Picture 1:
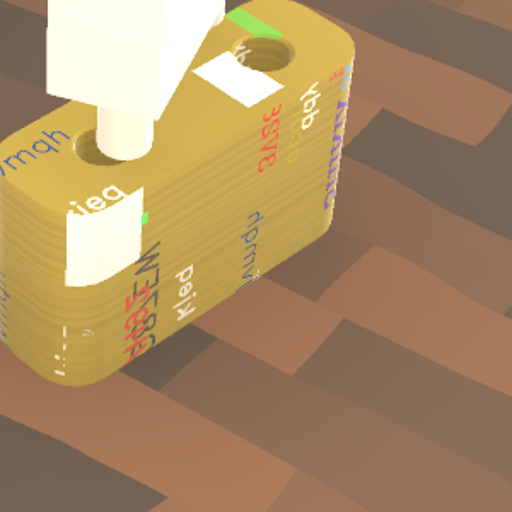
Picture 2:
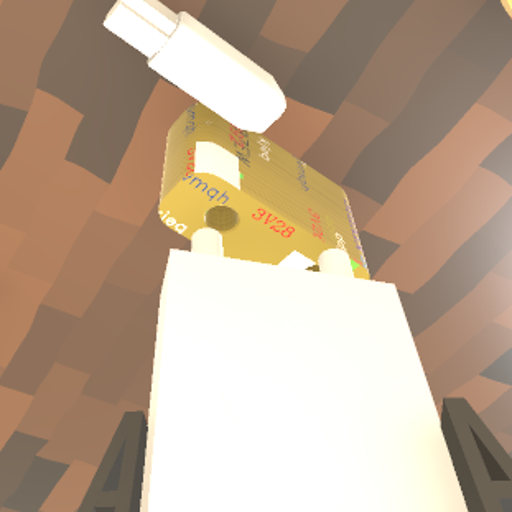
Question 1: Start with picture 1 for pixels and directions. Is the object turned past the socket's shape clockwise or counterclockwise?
counterclockwise

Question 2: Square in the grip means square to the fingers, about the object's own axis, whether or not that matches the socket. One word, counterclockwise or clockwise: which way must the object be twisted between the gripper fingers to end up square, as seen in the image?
counterclockwise

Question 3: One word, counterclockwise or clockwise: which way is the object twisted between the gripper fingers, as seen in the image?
clockwise

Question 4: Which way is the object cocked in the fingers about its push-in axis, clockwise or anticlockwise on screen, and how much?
clockwise, 18°

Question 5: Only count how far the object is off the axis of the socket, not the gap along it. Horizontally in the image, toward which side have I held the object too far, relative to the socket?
The left.
